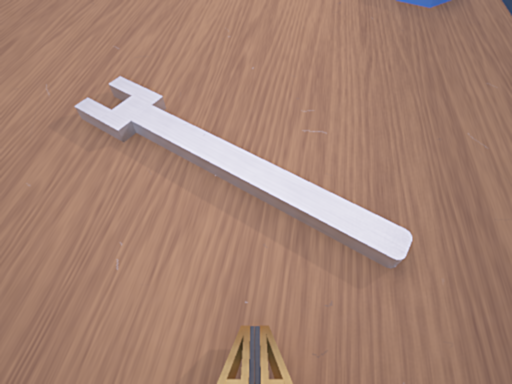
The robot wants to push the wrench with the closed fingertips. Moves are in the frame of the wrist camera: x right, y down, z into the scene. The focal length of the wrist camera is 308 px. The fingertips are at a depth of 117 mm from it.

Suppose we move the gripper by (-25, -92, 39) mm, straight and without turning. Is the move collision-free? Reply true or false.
true

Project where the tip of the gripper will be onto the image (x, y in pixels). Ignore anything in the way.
(205, 116)
